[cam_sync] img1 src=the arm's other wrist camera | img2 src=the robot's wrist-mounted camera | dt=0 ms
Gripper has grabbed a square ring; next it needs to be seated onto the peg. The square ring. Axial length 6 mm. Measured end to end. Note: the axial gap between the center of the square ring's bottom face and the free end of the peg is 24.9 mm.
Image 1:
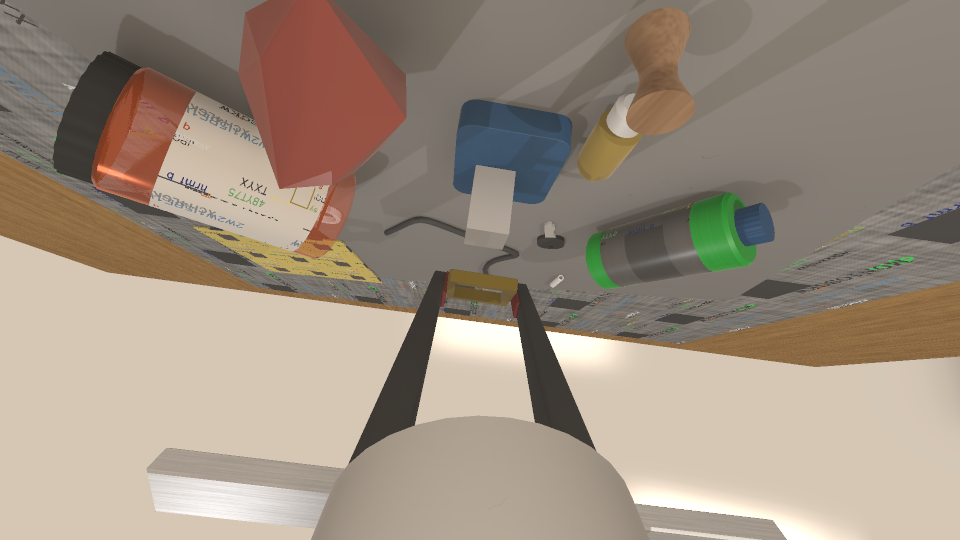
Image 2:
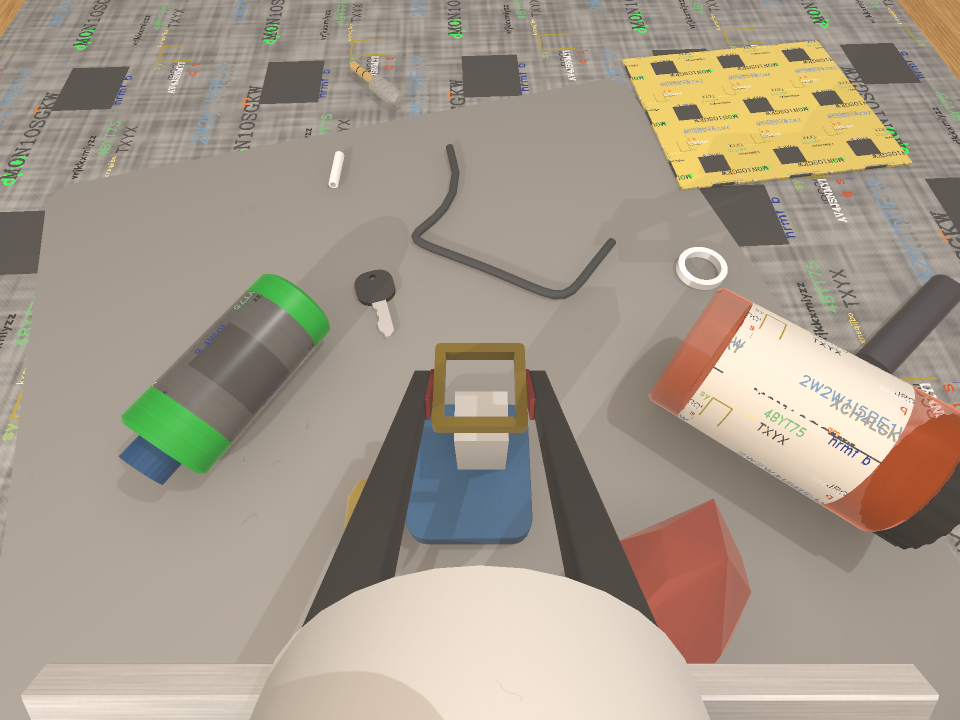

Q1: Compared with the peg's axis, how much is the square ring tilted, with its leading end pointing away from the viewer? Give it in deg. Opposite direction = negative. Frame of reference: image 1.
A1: 0.0
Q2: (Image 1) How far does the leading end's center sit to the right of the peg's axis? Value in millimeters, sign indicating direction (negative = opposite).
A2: 1
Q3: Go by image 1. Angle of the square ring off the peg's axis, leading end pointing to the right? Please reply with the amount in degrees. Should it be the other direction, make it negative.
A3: 0.2
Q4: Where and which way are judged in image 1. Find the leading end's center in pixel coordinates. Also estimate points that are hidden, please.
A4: (480, 283)
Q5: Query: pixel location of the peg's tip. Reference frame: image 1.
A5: (485, 239)
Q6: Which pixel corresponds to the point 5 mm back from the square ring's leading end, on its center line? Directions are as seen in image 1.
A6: (479, 292)
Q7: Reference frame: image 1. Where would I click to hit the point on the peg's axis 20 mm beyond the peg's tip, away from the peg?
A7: (480, 274)
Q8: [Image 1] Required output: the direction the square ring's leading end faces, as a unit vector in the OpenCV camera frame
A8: [0.13, -0.94, 0.32]
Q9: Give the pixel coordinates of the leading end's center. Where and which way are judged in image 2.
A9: (480, 390)
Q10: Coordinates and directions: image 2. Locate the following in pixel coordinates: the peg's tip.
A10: (481, 415)
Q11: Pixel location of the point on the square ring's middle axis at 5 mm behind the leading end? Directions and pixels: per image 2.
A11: (480, 384)
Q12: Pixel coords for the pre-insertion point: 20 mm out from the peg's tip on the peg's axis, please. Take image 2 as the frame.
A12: (481, 395)
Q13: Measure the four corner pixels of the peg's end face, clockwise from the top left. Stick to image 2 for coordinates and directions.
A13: (455, 391), (507, 391), (508, 440), (454, 440)
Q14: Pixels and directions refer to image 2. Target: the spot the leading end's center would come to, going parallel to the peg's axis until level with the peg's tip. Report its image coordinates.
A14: (480, 416)
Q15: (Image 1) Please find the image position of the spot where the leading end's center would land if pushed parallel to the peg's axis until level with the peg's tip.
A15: (486, 239)
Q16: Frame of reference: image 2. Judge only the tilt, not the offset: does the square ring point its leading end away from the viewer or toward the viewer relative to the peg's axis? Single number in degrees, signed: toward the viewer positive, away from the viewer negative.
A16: 0.0
